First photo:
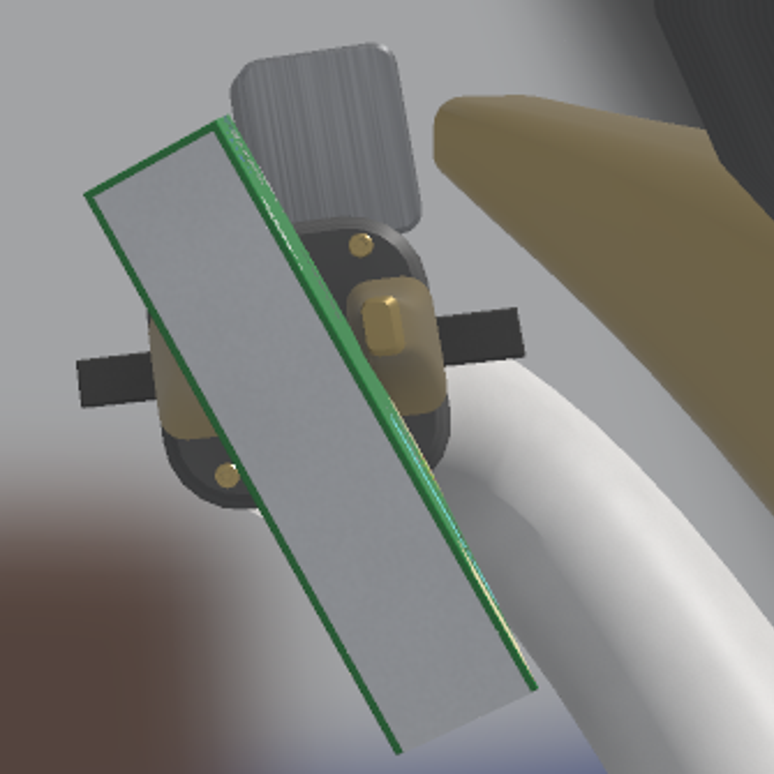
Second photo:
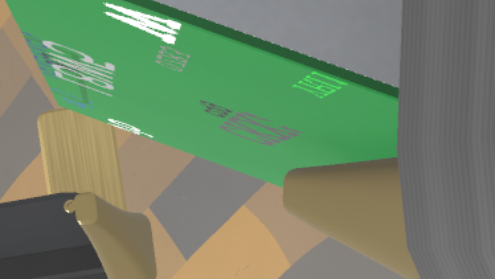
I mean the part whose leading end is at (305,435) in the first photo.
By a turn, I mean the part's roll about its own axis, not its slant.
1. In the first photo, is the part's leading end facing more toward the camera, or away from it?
toward
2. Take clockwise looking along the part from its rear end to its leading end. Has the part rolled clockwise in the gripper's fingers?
yes
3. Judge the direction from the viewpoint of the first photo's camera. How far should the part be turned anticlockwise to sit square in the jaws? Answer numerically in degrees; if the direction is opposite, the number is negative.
-21
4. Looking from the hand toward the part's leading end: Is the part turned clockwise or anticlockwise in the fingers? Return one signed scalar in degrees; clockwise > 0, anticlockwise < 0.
21
